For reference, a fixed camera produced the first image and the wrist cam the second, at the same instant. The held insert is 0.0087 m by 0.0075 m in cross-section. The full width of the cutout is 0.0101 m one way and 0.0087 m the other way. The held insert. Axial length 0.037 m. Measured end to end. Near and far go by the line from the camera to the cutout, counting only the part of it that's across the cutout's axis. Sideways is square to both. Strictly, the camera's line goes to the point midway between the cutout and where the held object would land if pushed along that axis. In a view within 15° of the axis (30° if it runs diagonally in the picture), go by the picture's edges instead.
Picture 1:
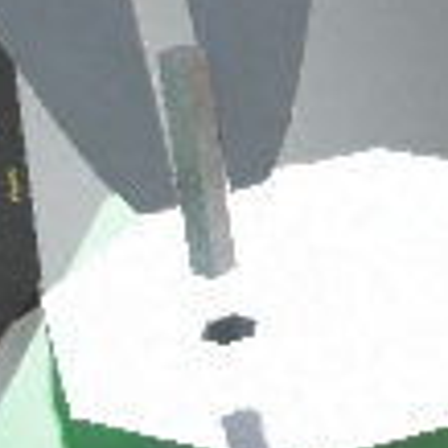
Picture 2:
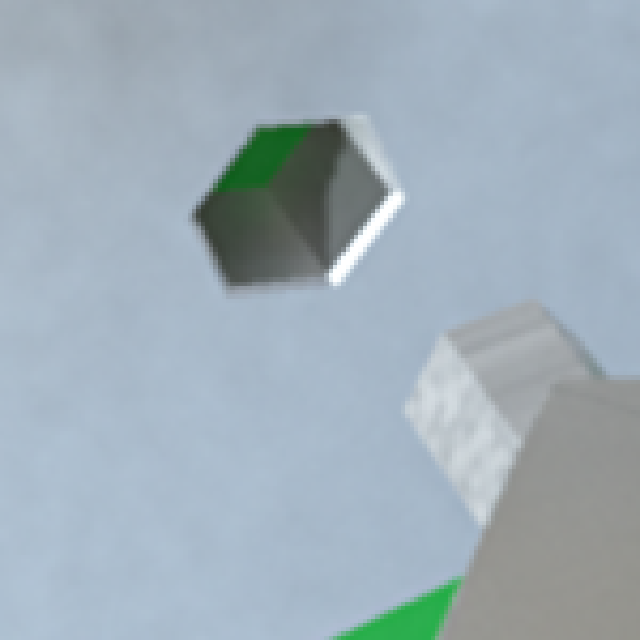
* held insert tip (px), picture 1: (213, 266)
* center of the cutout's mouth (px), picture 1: (229, 328)
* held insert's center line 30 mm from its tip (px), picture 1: (187, 94)
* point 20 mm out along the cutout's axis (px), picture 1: (216, 216)
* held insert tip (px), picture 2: (494, 376)
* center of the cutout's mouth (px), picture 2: (297, 207)
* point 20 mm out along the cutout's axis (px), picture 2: (490, 474)
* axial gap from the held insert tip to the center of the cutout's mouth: 13.2 mm
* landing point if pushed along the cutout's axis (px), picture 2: (368, 208)
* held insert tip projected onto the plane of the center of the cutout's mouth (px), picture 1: (221, 340)
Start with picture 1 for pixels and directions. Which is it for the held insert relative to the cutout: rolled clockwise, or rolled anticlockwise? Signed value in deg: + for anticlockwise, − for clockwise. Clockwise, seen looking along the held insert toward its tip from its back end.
17.1
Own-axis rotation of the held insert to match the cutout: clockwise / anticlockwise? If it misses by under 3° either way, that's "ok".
clockwise
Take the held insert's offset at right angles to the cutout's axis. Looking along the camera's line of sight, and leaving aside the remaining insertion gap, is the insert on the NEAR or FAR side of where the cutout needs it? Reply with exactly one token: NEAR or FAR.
NEAR
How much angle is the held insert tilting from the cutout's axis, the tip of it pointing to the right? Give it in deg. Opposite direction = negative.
2.0
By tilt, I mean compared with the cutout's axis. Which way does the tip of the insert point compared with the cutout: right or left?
Right
